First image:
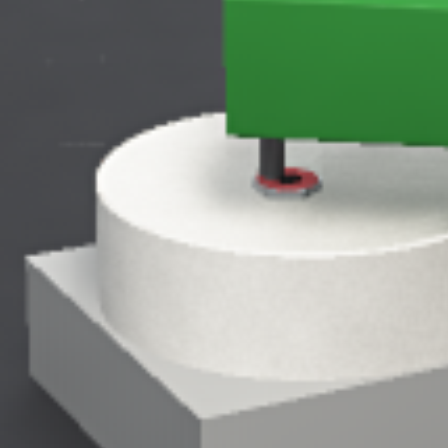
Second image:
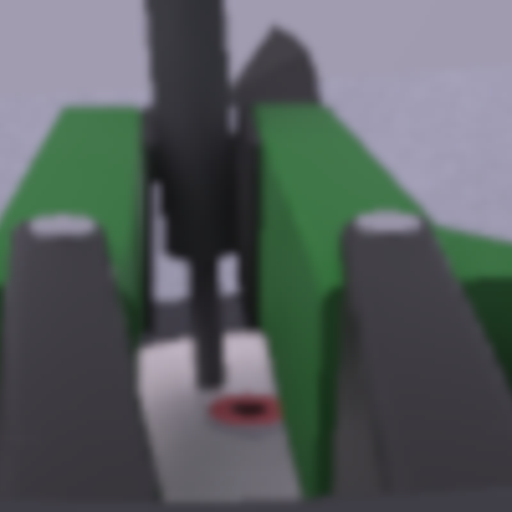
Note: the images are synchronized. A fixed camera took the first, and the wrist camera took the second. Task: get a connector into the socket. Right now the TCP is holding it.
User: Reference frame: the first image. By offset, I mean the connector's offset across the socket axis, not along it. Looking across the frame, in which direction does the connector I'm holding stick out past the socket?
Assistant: To the left.
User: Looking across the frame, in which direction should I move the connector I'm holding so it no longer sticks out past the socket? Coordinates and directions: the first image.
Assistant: To the right.
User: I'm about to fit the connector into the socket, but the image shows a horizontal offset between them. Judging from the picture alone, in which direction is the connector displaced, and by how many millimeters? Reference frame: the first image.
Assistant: Left, 2.5 mm.
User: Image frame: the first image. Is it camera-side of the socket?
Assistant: Yes.
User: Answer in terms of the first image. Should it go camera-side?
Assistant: No.
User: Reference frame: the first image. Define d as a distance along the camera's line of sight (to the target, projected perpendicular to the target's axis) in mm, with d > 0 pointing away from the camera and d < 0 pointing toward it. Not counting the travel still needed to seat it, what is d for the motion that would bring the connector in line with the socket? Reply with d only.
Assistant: 4.1
